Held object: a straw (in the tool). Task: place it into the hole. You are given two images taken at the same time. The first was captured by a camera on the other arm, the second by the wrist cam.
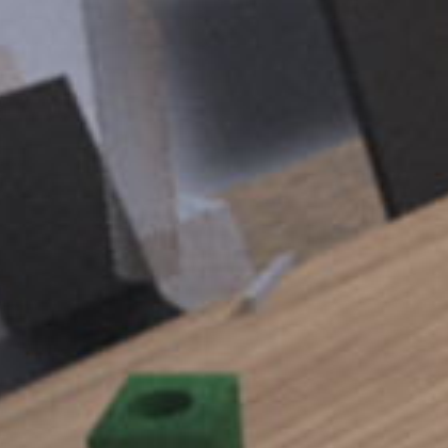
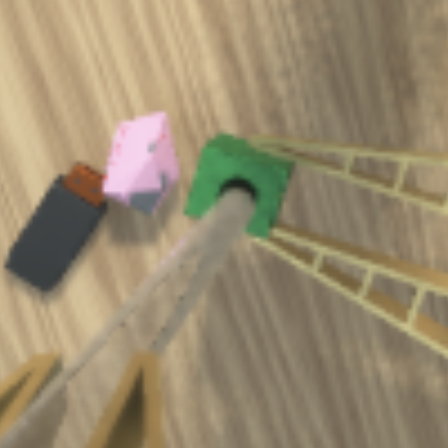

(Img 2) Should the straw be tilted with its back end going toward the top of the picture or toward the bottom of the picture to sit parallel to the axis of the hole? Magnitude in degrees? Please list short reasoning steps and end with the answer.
Leading end at (235, 208)
50 mm back along its center line: (201, 251)
If it were straight, that would be at (201, 251)
The difference has a component of 0.0 px toward the top of the picture
At about 5.2 px/mm, that's 0.0 / 5.2 = 0.0 mm
Its back end leans asin(0.0 / 50) = 0° that way
Answer: 0°

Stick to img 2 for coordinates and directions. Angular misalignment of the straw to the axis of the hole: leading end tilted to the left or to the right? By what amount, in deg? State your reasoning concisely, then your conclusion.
Leading end at (235, 208)
50 mm back along its center line: (201, 251)
If it were straight, that would be at (201, 251)
The difference has a component of 0.0 px to the right
At about 5.27 px/mm, that's 0.0 / 5.27 = 0.0 mm
Its back end leans asin(0.0 / 50) = 0° that way
Answer: 0°

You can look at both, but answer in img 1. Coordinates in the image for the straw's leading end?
(150, 271)

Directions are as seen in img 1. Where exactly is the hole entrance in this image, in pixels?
(161, 403)

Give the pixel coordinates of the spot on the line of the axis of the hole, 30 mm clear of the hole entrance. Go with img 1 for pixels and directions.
(137, 214)

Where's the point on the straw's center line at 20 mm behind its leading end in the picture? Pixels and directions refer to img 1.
(133, 128)

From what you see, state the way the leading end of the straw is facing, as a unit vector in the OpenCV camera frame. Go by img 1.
[0.00, 0.92, 0.40]

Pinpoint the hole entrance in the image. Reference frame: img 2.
(238, 196)

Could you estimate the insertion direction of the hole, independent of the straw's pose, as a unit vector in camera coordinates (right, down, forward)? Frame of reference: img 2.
[0.01, -0.11, 0.99]

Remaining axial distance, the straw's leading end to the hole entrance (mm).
22.3 mm

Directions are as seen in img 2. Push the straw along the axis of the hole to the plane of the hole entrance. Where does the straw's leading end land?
(246, 193)

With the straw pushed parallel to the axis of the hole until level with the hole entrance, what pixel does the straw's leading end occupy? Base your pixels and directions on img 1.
(167, 409)
